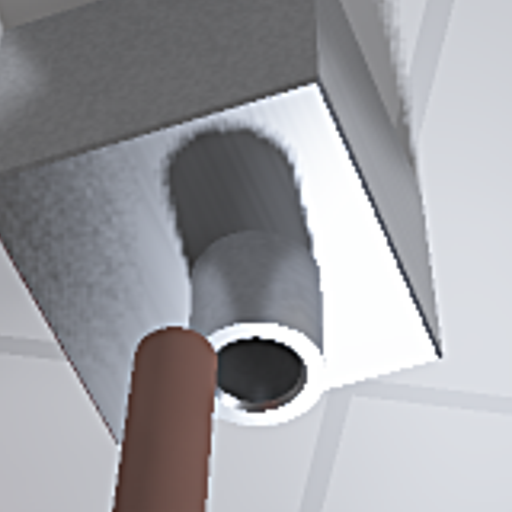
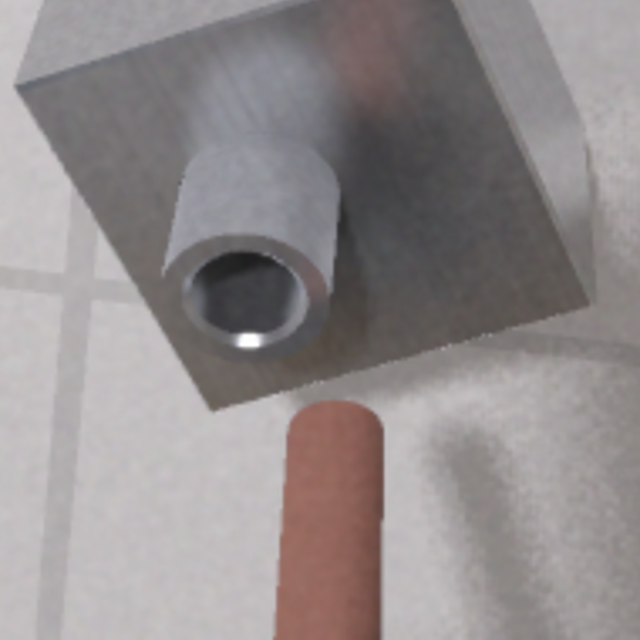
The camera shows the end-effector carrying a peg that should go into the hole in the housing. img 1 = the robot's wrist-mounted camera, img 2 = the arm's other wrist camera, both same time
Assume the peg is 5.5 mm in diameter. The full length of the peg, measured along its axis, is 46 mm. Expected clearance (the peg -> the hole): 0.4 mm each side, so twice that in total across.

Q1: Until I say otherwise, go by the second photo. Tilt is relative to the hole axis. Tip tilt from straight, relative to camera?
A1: 4° toward the camera.
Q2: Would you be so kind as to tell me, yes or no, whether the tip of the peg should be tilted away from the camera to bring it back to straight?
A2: Yes
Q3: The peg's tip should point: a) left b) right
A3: b
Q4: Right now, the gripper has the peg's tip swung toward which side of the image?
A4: Left
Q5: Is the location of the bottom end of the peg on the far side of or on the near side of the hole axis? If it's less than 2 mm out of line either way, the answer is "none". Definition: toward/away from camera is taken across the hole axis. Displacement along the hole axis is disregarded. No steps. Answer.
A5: Far side
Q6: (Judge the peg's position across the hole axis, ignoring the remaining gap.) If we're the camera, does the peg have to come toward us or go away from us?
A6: toward us
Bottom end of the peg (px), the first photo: (175, 360)
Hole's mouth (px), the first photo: (256, 375)
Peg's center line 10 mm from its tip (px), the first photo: (163, 476)
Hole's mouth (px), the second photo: (244, 299)
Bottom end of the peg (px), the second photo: (335, 432)
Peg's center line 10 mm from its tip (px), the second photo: (329, 587)
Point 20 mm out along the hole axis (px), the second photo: (201, 590)
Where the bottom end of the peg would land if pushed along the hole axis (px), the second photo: (340, 376)
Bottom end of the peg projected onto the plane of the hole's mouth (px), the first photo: (178, 311)
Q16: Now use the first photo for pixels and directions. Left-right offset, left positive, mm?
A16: 5.5 mm
